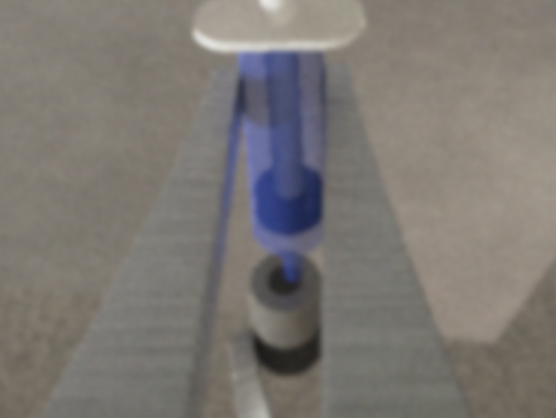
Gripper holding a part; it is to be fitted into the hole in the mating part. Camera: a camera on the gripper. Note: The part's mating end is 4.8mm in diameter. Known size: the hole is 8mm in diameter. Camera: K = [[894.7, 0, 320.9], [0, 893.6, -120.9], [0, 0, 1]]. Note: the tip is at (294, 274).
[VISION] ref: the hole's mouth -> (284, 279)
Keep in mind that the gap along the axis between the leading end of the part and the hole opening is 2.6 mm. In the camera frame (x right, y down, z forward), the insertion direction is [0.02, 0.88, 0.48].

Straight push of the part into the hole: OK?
Not yet. Swing the part's tail end 4° nearer to the camera, pivoting on its tip. Shift the part 2.1 mm to the left. Then push it straight in.
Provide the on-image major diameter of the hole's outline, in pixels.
36 px
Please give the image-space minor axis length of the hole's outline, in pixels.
31 px
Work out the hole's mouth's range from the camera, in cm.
21.5 cm
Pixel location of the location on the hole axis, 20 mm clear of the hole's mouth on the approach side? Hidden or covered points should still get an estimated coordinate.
(280, 216)
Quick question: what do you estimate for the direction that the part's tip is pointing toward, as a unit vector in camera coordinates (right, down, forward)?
[0.03, 0.91, 0.41]
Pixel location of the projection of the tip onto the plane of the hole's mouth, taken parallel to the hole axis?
(294, 282)
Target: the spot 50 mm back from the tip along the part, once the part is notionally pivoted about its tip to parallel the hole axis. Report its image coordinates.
(284, 99)
